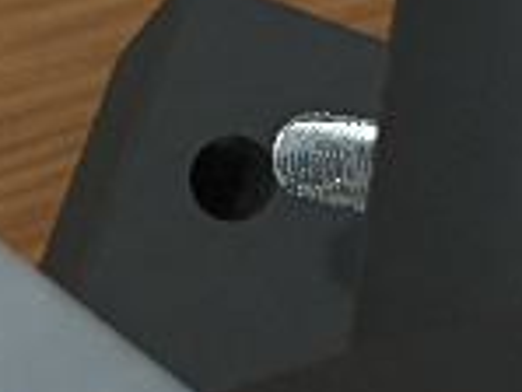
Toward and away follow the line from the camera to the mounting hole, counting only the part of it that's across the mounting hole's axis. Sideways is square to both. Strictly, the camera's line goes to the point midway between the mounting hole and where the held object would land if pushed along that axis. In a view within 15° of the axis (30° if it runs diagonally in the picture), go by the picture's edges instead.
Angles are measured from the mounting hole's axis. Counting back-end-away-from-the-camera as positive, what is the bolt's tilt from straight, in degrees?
4 degrees
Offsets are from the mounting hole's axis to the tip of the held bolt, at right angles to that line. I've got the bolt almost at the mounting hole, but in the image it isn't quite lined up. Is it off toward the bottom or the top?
bottom
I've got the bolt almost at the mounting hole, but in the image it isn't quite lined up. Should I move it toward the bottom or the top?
top
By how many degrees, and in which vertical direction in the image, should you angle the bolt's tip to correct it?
19° down
